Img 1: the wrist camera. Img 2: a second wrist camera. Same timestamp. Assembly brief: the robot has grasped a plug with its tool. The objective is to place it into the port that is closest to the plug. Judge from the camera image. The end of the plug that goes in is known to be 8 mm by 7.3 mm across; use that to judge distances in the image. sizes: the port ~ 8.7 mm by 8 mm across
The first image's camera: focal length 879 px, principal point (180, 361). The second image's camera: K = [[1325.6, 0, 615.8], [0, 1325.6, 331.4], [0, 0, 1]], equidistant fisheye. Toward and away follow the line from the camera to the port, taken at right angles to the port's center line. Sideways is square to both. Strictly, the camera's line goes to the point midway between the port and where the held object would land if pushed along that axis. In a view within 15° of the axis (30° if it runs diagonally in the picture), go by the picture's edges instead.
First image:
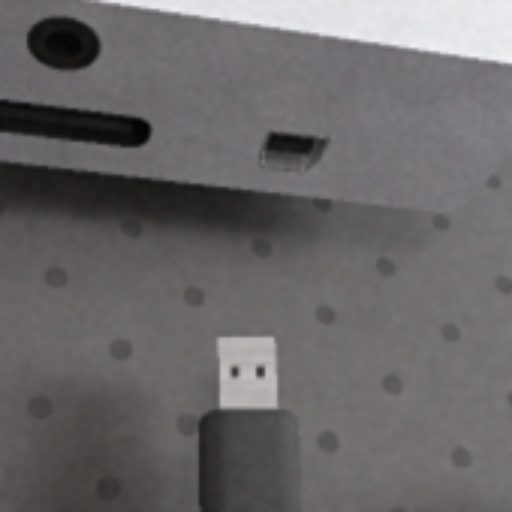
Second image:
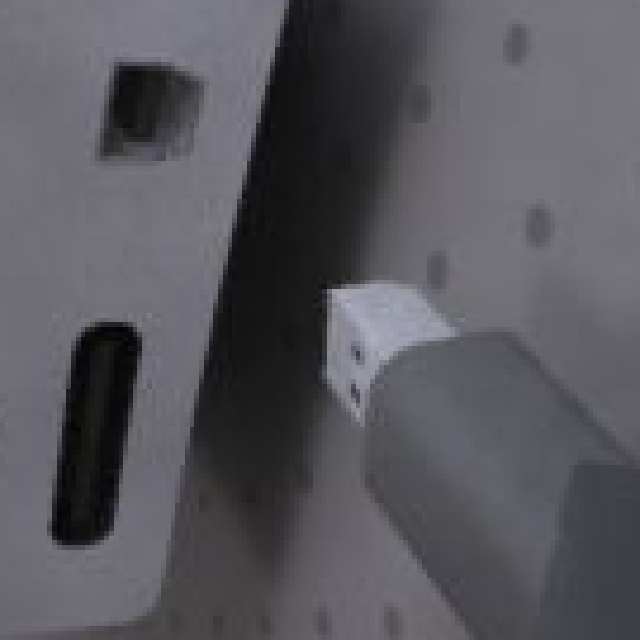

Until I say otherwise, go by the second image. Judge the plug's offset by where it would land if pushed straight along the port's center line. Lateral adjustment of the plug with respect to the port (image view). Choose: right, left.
Left
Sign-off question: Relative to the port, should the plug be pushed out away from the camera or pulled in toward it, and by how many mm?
In toward the camera, 11 mm
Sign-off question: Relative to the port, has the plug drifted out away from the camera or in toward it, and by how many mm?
Out away from the camera, 11 mm
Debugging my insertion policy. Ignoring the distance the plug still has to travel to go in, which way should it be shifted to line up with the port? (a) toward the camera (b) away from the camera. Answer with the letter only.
a
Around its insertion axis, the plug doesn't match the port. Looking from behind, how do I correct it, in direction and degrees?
Clockwise by 11°
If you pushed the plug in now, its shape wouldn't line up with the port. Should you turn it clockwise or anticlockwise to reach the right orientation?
Turn it clockwise.
